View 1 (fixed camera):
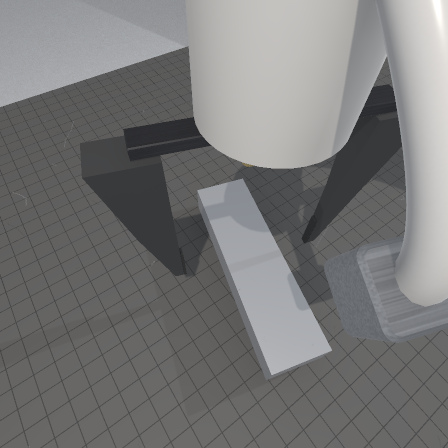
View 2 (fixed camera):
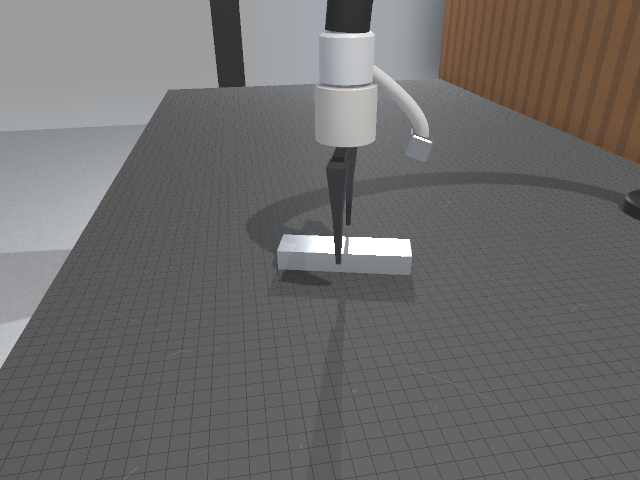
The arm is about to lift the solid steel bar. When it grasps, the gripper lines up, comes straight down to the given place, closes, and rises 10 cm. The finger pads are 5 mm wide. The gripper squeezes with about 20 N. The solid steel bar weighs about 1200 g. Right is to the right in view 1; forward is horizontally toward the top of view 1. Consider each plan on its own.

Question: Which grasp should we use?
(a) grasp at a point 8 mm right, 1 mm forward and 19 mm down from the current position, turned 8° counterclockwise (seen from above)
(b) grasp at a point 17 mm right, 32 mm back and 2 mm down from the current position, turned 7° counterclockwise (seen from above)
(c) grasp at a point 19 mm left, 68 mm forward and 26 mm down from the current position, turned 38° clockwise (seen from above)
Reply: (a)

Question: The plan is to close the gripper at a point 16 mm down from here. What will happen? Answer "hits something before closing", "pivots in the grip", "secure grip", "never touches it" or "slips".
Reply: secure grip

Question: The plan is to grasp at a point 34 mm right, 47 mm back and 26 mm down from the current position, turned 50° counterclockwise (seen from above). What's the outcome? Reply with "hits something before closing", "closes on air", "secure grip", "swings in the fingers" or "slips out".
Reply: slips out

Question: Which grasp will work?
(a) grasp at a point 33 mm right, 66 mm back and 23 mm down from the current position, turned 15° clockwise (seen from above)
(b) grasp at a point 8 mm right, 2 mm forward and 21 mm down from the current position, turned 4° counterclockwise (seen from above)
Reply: (b)

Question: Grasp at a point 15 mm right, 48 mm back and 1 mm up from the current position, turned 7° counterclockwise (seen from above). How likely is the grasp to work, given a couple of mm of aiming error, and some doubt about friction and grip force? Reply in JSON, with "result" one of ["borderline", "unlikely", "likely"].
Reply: {"result": "unlikely"}

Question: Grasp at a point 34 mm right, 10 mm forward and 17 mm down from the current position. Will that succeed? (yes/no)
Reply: no
